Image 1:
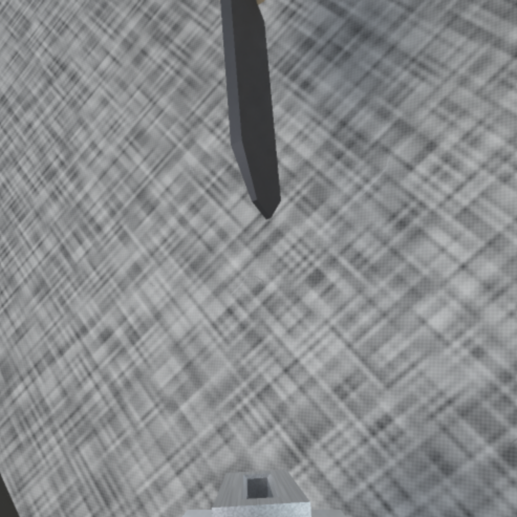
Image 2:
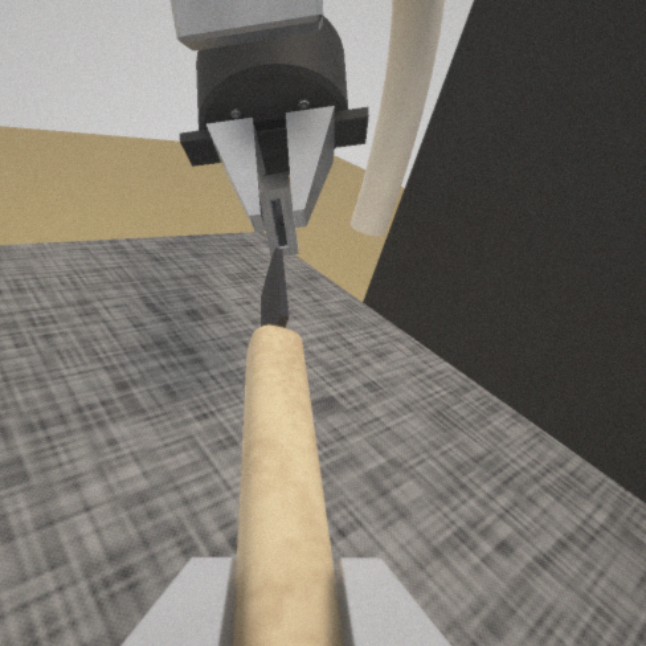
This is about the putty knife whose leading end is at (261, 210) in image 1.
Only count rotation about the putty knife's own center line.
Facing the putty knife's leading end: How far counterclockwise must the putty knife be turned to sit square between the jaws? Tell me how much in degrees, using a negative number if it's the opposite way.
-18

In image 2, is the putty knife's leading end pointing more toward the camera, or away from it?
away

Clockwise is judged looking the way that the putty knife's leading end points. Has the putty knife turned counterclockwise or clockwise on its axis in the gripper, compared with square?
clockwise

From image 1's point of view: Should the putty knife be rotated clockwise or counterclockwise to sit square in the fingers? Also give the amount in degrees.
clockwise, 18°
